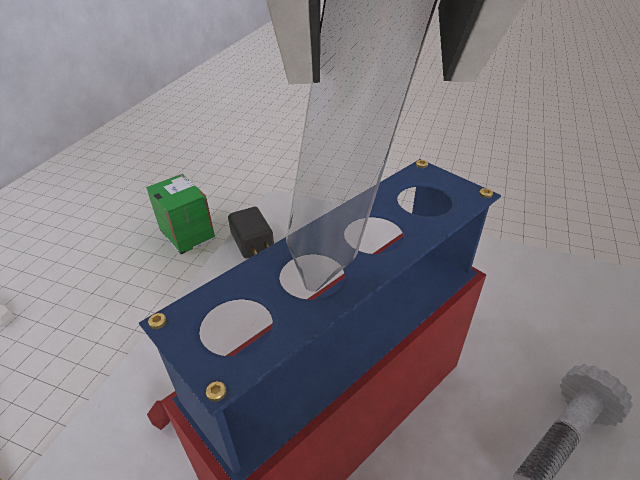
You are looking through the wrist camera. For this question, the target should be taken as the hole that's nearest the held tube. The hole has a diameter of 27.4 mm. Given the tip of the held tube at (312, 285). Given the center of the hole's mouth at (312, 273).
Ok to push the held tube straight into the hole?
No. Tilt the held tube's top 10 deg to the left and 2 deg away from the viewer, pivoting on its tip. Move the held tube 7.5 mm away from the viewer. Then guide it straight in.
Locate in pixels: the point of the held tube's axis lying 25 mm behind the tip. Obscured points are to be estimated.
(322, 240)
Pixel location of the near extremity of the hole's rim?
(312, 297)
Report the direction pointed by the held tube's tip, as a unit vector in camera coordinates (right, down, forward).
[-0.16, 0.72, 0.67]
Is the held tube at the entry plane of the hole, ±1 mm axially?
Yes
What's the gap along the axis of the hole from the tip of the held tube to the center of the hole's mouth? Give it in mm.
0.8 mm
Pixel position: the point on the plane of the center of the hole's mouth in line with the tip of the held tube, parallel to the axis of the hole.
(312, 286)
